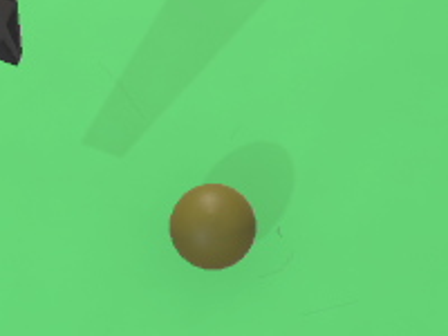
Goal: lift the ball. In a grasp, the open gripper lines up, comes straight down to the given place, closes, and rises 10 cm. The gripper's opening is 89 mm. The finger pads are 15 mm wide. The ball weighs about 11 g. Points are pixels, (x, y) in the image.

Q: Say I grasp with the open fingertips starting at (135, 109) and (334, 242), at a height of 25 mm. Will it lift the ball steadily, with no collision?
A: No
